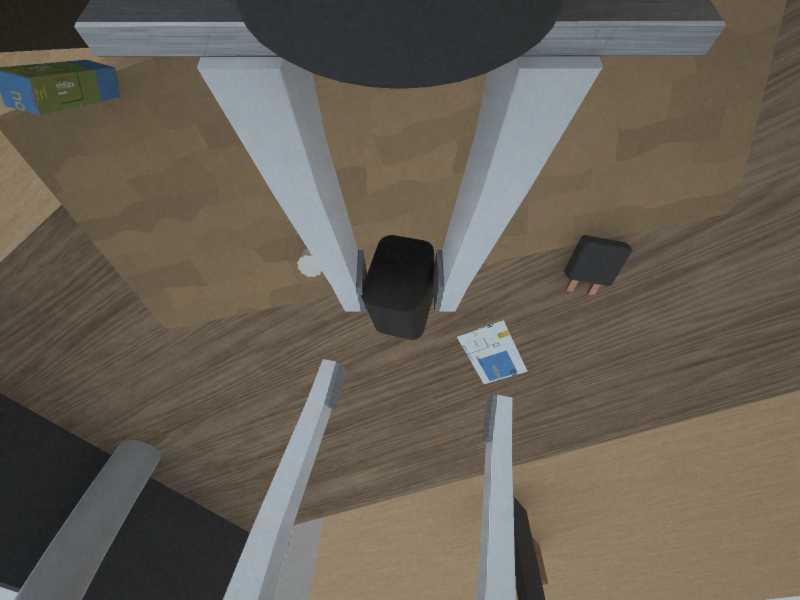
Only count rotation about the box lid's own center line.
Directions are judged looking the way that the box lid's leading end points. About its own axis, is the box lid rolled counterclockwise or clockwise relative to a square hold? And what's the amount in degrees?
16° clockwise
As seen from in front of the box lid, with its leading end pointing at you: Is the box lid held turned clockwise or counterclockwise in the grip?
Counterclockwise
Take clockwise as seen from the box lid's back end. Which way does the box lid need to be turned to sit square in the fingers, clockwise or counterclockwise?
Counterclockwise
